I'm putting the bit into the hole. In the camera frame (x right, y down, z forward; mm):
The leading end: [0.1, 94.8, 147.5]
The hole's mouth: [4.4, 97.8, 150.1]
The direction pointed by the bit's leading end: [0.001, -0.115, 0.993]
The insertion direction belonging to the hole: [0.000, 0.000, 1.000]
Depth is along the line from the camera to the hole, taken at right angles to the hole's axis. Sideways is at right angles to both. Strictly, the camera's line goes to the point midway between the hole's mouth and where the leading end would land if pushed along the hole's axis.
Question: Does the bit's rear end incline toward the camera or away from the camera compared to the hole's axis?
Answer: Away
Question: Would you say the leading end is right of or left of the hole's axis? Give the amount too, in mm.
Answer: Left, 4 mm
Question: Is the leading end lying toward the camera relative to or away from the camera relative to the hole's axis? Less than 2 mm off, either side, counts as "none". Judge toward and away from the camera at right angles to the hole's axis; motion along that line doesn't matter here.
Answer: Toward
